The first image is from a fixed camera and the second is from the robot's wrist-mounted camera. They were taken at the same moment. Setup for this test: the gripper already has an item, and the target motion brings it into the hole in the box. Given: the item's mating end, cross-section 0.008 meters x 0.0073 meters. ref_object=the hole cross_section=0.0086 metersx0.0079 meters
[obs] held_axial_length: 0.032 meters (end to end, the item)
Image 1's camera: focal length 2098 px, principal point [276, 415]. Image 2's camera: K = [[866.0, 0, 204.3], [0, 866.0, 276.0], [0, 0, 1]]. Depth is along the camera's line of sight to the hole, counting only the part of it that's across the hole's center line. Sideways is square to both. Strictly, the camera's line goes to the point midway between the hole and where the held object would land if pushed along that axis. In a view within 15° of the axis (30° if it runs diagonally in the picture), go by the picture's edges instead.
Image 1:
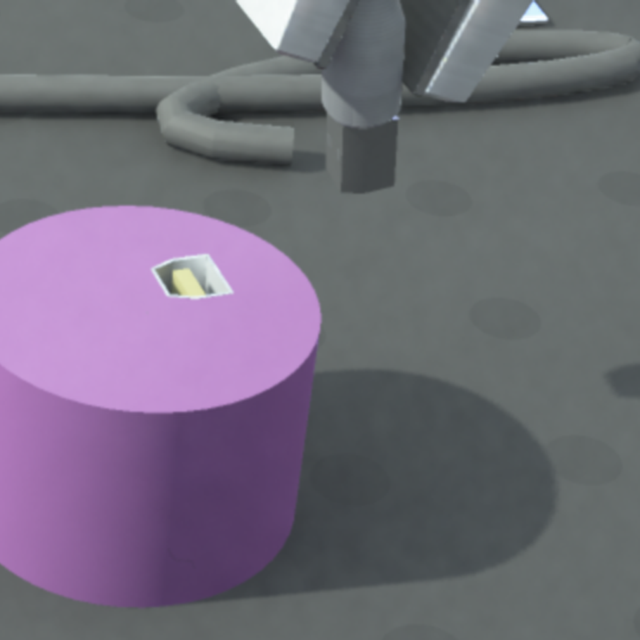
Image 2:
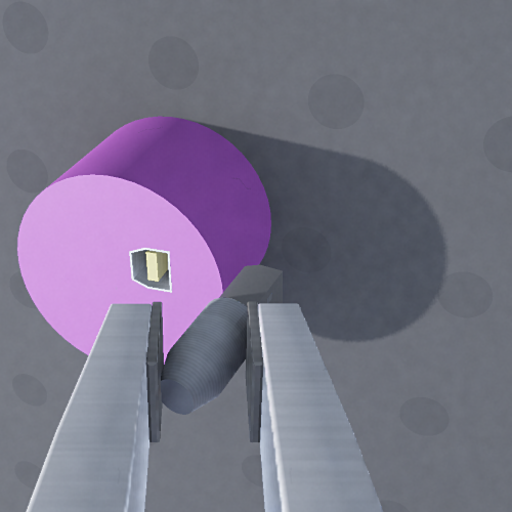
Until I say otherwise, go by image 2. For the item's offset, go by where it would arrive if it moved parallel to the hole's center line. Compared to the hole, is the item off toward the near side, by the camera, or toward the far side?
Toward the near side, 19 mm.

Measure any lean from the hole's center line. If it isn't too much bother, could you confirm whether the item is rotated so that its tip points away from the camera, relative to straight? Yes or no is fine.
No

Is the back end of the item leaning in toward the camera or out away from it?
away

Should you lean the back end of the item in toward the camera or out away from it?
toward

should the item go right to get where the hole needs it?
no

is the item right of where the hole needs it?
yes

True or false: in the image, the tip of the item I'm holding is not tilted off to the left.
True

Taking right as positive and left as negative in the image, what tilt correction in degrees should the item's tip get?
-4°
